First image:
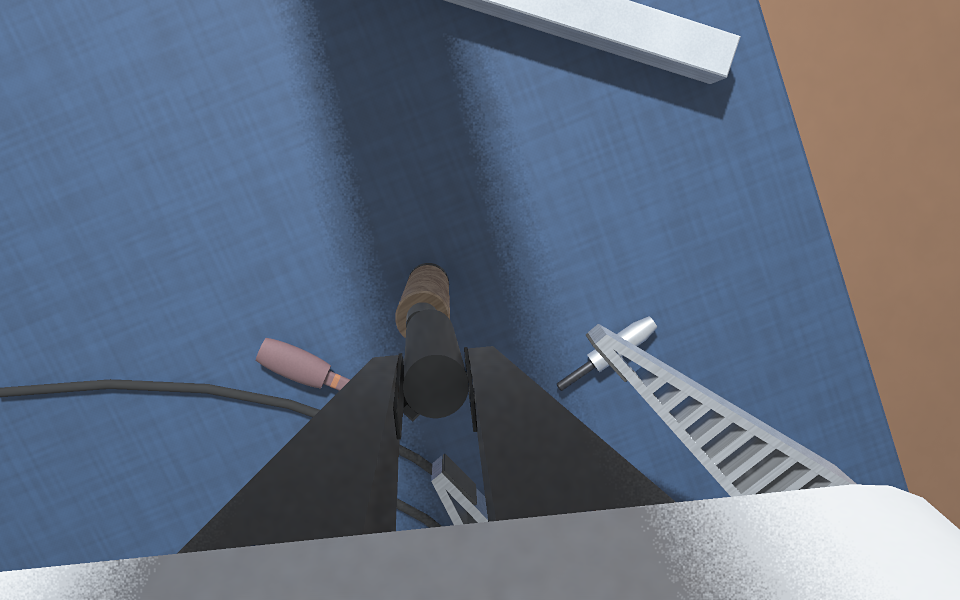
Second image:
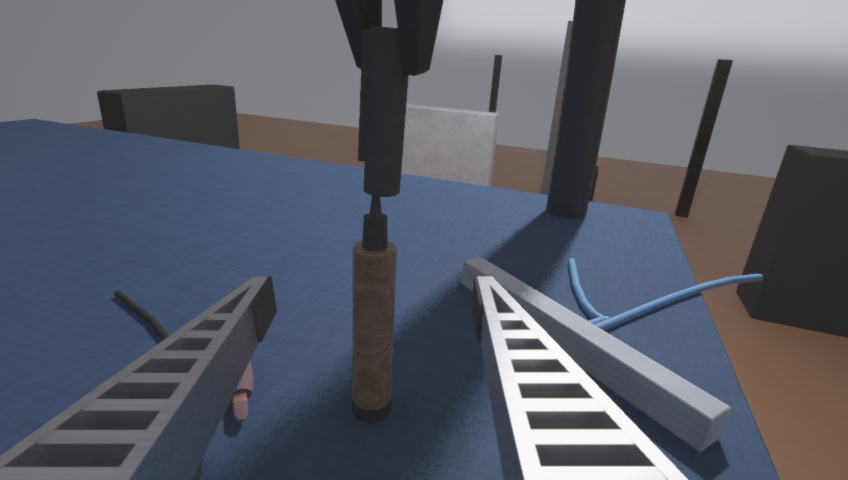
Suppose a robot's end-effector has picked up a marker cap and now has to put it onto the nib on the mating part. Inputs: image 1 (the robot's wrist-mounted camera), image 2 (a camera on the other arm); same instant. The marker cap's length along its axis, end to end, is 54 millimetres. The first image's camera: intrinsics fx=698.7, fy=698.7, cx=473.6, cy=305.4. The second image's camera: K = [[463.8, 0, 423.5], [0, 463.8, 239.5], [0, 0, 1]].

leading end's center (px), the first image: (429, 332)
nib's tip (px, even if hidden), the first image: (420, 331)
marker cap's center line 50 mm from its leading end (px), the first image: (435, 381)
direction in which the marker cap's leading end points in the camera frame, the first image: [-0.08, -0.16, 0.98]
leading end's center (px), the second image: (381, 191)
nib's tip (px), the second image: (376, 195)
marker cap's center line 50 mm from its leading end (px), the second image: (390, 40)
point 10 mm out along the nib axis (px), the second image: (376, 168)
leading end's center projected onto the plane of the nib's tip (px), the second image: (381, 197)
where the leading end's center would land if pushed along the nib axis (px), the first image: (430, 330)
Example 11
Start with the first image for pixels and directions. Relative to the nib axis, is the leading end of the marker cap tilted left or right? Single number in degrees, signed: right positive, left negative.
-2
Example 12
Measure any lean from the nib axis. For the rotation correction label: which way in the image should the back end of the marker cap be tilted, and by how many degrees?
Left, 2°
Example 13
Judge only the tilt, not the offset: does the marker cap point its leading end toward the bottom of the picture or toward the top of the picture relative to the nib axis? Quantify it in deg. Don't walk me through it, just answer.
0°
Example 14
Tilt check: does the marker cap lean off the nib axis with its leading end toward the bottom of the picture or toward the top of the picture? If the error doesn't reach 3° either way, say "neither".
neither
